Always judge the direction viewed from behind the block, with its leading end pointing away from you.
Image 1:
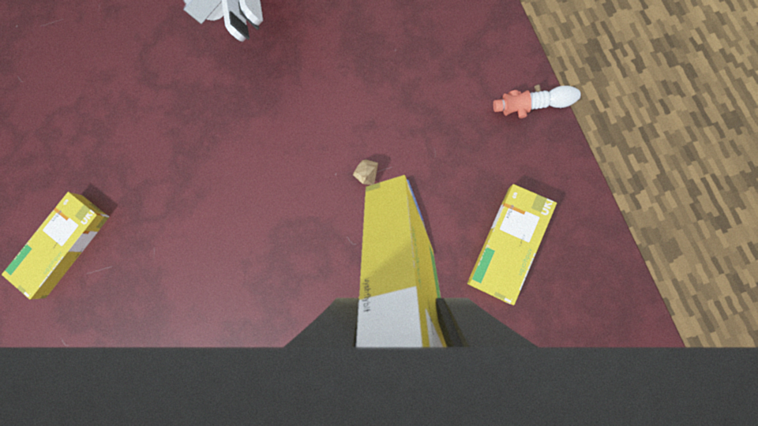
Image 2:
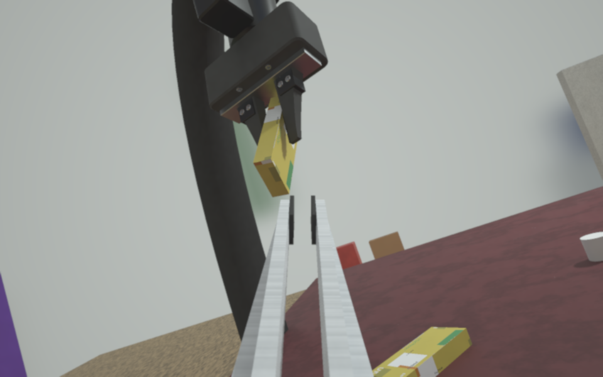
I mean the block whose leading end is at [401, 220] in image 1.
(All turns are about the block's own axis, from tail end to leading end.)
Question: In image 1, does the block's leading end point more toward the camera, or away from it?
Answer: Away
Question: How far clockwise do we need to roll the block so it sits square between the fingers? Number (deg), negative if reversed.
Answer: 19.7
